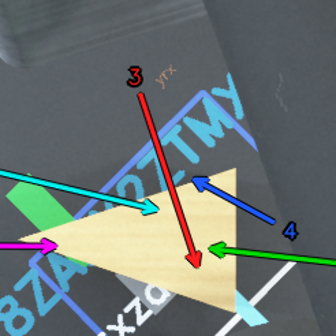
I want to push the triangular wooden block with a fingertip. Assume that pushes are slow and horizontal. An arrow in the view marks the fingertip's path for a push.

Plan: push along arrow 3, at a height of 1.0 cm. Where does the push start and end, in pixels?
From (140, 94) to (196, 265)

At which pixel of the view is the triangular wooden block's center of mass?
(159, 239)

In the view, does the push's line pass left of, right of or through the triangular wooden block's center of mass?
Right of it

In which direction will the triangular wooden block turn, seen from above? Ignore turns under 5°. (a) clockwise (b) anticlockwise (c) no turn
a
